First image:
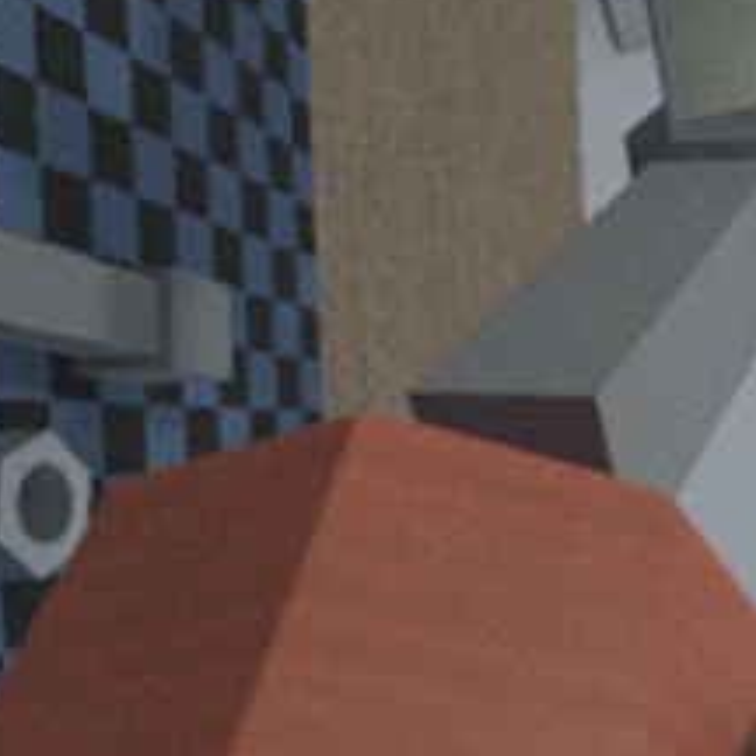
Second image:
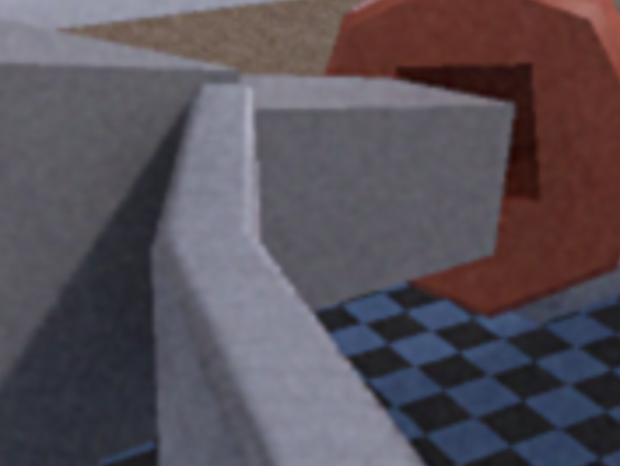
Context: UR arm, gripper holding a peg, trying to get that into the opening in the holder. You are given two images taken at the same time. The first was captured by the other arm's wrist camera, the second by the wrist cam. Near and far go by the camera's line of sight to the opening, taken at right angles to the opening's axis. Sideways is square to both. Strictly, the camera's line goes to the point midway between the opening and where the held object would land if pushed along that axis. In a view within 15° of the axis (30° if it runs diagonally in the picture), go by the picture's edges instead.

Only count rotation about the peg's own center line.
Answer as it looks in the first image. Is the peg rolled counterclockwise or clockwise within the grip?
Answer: counterclockwise
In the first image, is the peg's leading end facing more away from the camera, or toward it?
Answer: toward
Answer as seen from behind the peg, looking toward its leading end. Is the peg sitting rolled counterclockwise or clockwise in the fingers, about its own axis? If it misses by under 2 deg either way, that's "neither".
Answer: clockwise
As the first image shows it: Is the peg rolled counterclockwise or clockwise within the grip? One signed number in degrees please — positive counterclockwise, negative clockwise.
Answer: 10
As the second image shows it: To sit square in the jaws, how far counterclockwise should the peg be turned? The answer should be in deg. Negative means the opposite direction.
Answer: 10
